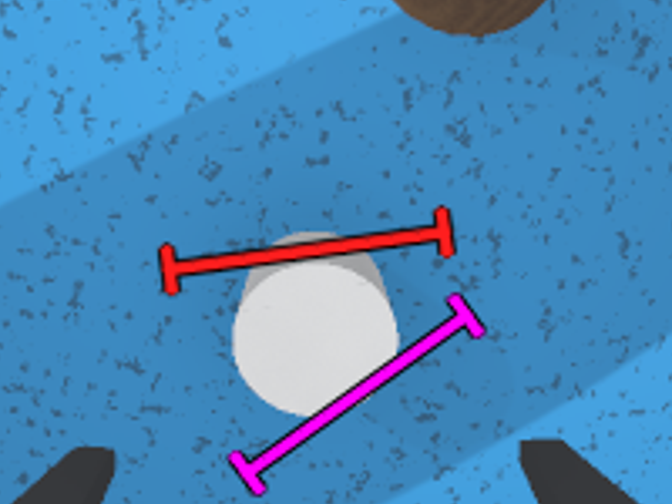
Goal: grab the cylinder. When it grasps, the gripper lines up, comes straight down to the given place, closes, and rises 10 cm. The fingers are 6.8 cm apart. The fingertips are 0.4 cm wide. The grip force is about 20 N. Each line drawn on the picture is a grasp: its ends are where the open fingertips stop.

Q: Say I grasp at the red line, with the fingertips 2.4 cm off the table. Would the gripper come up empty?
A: Yes.
